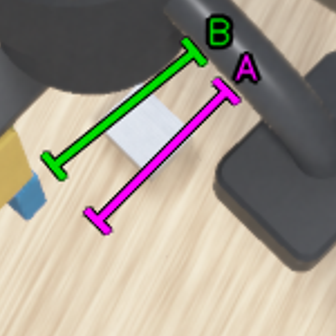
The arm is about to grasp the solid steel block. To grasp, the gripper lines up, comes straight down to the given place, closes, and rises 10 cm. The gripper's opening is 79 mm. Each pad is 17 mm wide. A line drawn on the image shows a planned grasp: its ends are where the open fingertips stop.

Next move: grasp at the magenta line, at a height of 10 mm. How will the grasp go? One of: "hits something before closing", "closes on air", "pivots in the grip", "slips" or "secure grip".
secure grip
